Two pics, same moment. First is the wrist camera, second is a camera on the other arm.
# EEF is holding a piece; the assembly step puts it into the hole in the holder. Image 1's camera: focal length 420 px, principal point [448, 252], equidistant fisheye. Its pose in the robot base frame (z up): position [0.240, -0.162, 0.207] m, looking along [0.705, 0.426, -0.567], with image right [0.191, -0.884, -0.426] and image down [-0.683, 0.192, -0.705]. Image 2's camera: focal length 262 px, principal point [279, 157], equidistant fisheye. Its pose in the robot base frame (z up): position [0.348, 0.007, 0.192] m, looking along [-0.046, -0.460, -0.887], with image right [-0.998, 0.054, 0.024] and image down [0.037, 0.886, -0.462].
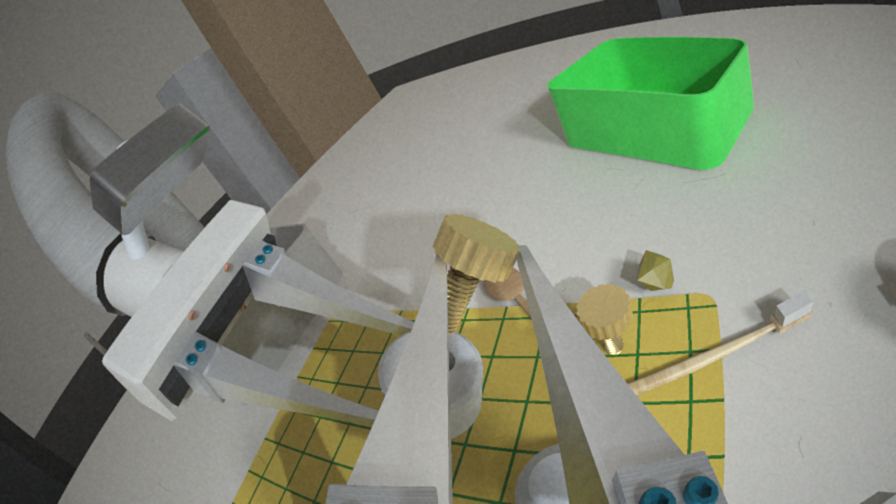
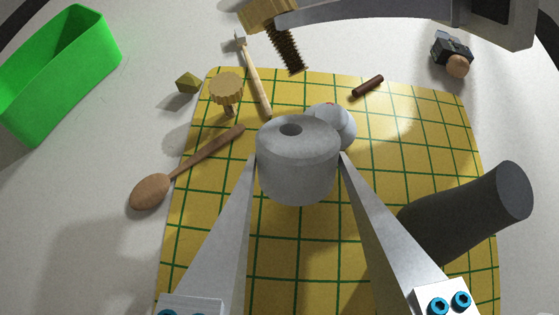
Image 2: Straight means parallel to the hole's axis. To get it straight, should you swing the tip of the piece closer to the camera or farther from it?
farther
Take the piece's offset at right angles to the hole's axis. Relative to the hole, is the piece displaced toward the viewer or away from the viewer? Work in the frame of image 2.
Away from the viewer
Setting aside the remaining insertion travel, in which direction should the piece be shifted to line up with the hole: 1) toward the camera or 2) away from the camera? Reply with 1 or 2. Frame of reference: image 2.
1
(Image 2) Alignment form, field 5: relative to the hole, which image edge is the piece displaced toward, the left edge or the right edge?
Right edge
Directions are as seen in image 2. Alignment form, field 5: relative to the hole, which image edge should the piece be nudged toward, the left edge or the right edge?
Left edge
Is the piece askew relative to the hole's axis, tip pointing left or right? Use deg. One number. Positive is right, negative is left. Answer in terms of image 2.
+27
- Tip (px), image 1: [441, 325]
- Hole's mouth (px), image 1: [441, 361]
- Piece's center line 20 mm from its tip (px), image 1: [461, 281]
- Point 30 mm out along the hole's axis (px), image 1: [436, 320]
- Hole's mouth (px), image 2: [290, 129]
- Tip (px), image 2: [298, 72]
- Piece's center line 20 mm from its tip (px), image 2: [281, 37]
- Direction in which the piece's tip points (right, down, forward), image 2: [0.44, 0.85, 0.30]
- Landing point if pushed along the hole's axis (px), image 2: [297, 126]
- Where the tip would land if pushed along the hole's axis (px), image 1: [445, 369]
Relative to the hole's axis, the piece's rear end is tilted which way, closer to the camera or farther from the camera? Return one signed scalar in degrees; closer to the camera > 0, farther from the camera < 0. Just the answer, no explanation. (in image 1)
-20
